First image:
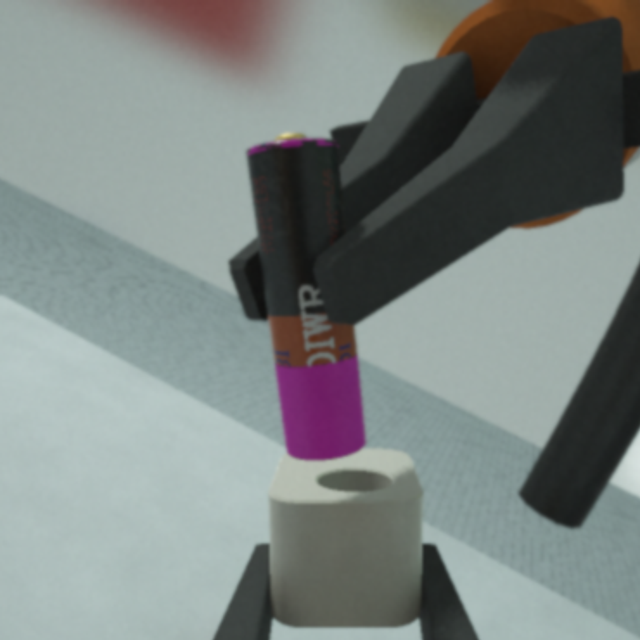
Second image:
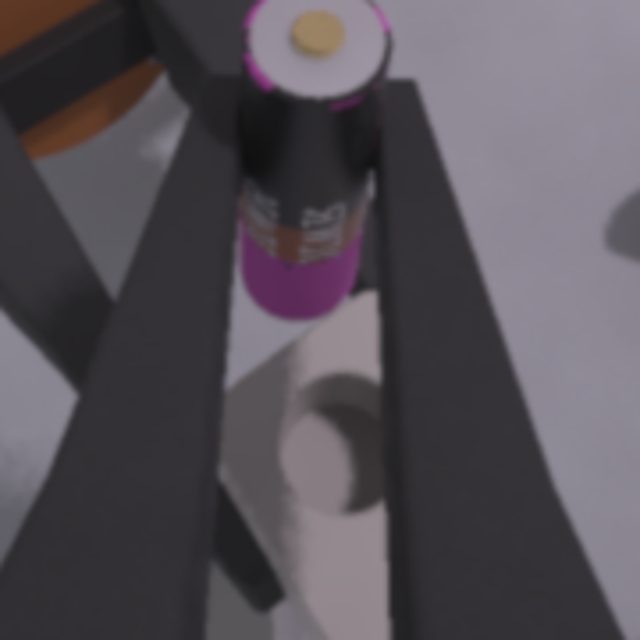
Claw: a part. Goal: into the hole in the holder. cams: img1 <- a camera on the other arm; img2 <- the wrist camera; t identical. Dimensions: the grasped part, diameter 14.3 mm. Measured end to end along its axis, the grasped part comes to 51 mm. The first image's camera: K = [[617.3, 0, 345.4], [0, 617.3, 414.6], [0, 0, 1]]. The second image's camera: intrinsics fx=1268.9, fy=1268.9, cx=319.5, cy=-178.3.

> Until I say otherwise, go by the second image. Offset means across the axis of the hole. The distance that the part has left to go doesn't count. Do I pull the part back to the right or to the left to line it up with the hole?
right
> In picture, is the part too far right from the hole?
No
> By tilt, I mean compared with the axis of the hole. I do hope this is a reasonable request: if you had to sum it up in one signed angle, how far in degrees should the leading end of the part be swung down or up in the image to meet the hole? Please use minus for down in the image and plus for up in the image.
+7.1°
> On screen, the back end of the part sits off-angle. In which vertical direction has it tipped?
Up
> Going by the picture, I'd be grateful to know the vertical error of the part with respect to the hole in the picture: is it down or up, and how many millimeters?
Up, 17.6 mm
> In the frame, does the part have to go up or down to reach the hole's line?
It has to go down in the frame.
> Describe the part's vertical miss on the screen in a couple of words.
Too far up
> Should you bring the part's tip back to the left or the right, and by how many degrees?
The right, 2.1°
